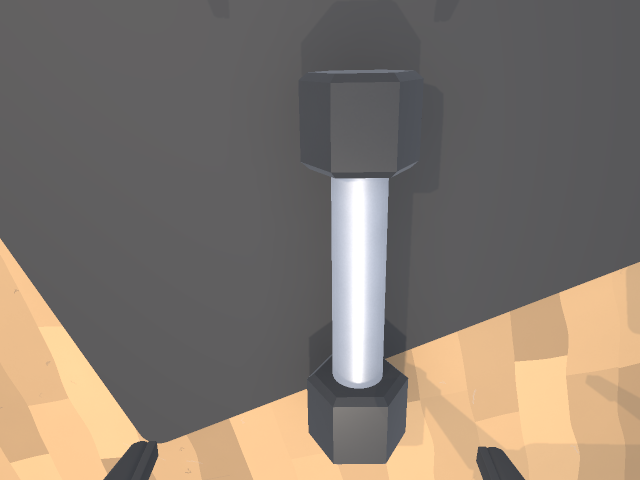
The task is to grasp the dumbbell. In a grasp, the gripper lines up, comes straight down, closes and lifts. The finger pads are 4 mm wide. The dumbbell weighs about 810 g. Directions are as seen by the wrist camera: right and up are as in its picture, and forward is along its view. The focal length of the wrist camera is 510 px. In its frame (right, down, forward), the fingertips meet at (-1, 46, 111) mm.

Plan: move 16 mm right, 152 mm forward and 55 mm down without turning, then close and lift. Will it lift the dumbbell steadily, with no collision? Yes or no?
No
